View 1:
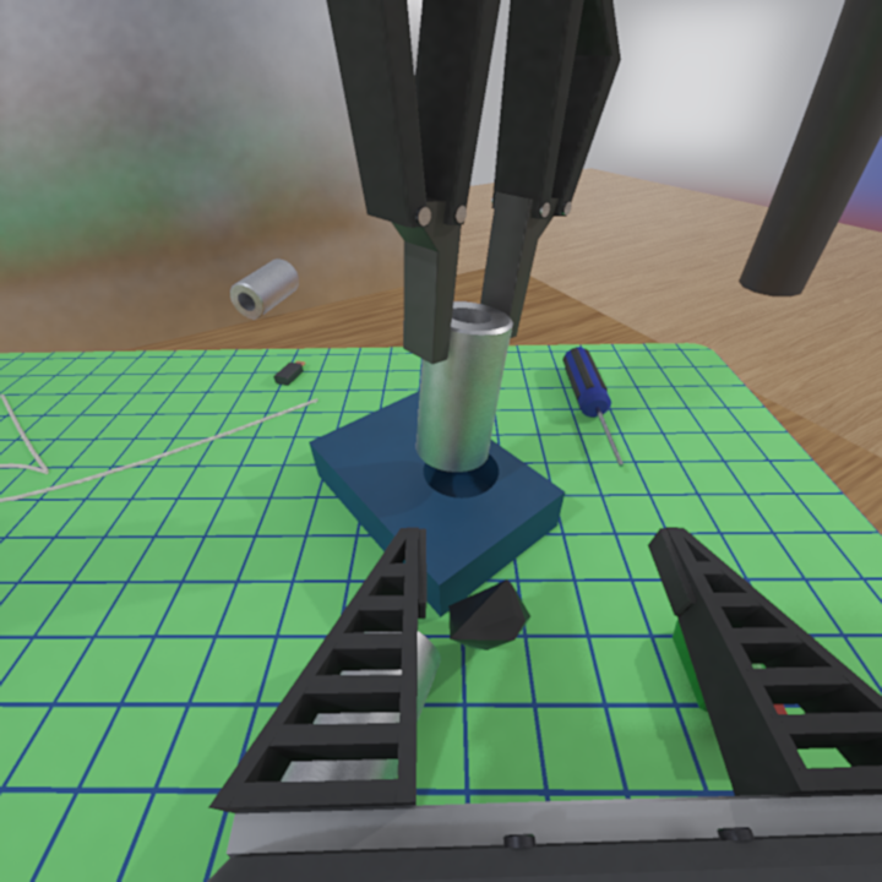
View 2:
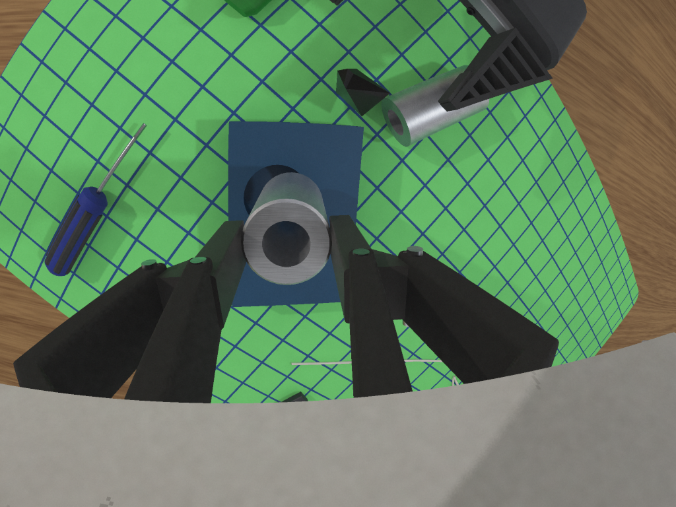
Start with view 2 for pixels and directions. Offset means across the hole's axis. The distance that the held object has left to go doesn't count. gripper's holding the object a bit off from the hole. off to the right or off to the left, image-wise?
to the right
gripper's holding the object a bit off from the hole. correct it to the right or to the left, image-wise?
to the left
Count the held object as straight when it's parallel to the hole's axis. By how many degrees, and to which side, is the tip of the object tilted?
9° to the right
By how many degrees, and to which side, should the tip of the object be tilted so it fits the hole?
9° to the left
